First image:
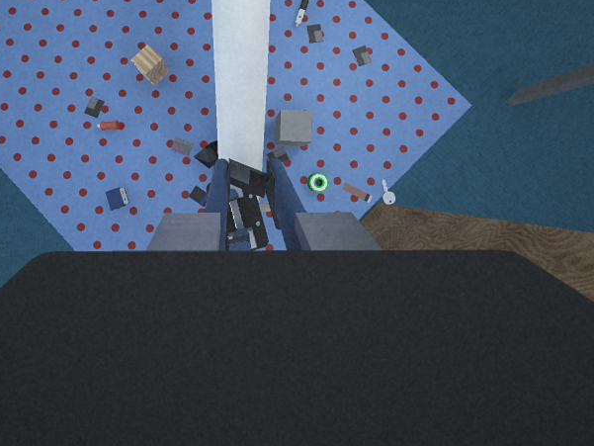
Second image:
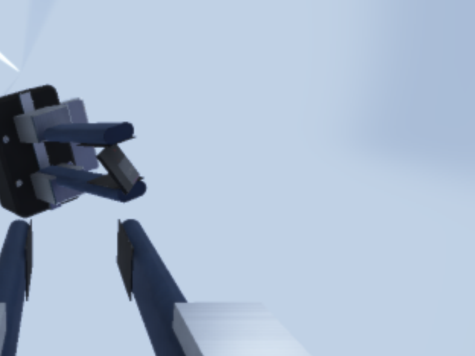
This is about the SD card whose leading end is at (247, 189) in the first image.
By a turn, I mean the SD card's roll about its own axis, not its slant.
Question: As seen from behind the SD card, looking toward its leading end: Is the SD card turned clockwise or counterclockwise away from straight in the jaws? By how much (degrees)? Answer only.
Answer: clockwise, 25°
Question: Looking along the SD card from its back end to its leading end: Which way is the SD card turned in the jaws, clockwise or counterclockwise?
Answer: clockwise
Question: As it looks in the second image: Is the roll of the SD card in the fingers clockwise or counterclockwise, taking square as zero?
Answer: counterclockwise
